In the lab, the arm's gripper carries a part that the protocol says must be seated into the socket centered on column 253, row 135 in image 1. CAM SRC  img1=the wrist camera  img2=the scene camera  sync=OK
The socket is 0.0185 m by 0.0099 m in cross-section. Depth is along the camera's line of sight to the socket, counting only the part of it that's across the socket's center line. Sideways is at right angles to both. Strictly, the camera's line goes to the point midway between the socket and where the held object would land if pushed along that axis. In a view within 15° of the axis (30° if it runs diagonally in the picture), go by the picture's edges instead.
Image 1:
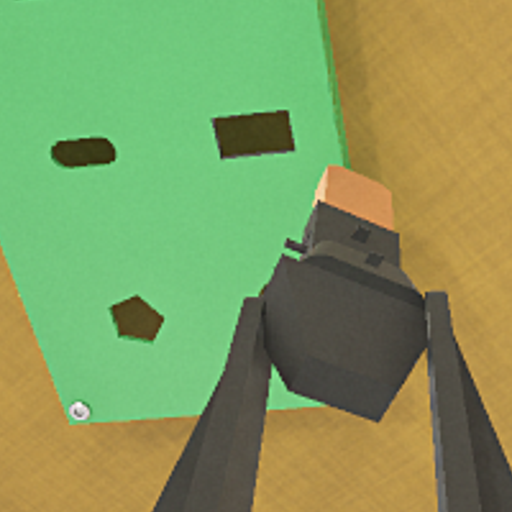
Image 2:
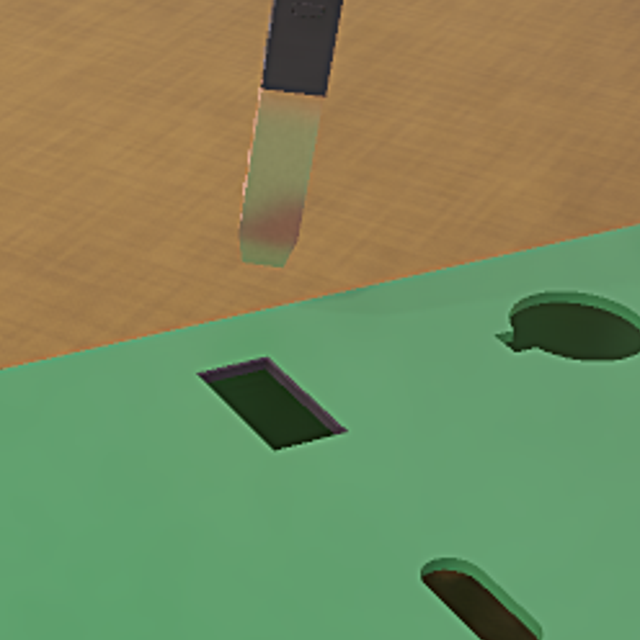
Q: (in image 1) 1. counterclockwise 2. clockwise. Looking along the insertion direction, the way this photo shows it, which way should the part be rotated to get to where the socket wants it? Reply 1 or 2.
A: 1
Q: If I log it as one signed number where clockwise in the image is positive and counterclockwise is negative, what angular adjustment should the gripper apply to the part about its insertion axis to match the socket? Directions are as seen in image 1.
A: -33.4°
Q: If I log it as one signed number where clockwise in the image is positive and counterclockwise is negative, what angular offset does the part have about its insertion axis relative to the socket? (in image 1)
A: 33.4°
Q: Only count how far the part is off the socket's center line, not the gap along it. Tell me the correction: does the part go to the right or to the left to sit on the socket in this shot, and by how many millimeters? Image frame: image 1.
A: To the left, 26 millimeters
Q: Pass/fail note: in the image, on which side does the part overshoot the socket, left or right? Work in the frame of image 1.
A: Right
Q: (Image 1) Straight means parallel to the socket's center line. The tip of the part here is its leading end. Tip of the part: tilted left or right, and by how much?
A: Left by 6.7°
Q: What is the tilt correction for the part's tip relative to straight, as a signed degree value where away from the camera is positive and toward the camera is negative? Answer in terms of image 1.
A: +2.9°
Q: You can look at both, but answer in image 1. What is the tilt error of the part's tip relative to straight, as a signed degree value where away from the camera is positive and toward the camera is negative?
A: -2.9°
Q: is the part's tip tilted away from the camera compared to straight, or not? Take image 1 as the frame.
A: no
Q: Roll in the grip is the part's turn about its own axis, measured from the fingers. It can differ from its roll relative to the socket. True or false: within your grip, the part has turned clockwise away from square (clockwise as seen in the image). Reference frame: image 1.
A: True
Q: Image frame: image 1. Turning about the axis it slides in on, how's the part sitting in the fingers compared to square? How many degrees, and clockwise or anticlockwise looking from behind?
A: 27.3 degrees clockwise
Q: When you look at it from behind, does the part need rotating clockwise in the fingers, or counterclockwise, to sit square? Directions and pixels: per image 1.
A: counterclockwise
